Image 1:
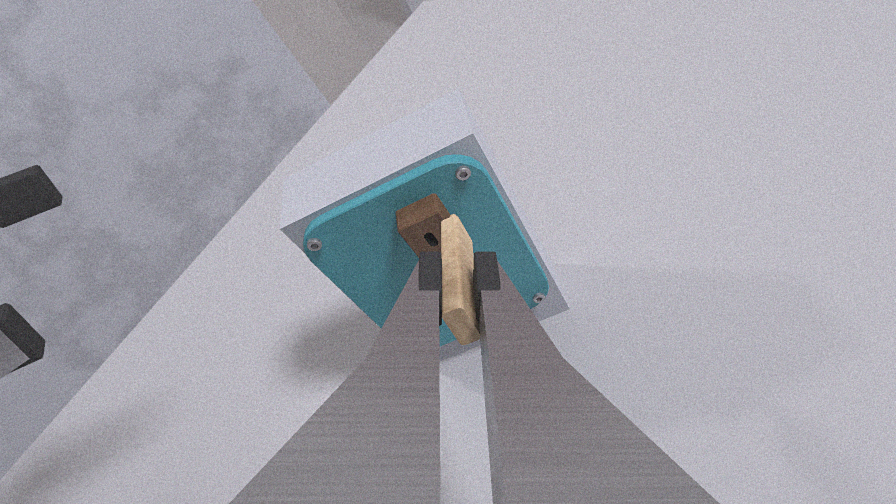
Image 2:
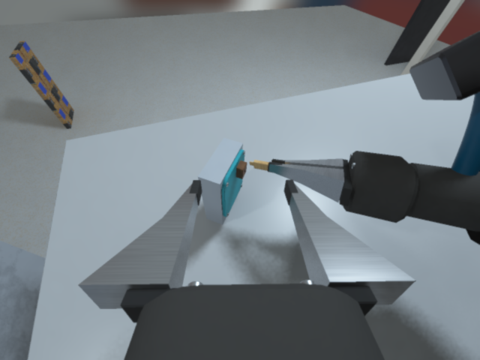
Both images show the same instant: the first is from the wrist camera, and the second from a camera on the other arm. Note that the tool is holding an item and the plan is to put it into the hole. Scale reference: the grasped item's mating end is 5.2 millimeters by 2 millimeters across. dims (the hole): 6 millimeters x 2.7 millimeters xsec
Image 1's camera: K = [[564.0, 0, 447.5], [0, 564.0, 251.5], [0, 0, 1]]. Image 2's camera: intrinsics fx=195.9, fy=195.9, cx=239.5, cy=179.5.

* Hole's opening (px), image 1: x=431, y=239
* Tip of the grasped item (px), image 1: x=456, y=221
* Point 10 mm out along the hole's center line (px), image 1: x=436, y=265
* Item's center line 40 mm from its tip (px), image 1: x=461, y=323
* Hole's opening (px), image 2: x=244, y=170
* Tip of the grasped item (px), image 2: x=249, y=163
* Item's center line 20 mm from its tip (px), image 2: x=266, y=166
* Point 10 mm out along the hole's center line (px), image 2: x=253, y=173
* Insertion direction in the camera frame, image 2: [-0.93, -0.31, 0.19]
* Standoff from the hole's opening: 2.2 mm
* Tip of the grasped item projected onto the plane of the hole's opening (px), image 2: x=247, y=162
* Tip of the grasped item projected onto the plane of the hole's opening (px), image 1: x=454, y=216
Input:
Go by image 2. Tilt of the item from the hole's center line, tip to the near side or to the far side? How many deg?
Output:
Far side, 11 degrees
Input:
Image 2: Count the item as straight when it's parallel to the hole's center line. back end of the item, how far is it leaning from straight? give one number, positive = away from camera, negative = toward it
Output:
-11°
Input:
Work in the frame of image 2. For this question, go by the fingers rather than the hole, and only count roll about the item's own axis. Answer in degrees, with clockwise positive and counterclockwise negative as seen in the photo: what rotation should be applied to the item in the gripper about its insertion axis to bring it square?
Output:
+27°
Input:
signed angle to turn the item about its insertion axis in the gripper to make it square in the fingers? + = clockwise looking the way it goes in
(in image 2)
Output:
+27°
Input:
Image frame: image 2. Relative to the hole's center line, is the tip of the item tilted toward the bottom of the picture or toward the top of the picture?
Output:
Down
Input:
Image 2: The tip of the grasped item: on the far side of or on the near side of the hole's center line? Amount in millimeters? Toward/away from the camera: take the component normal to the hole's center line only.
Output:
Far side, 2.8 mm
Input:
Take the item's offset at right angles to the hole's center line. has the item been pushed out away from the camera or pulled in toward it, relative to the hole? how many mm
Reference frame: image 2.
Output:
pushed out away from the camera, 2.8 mm
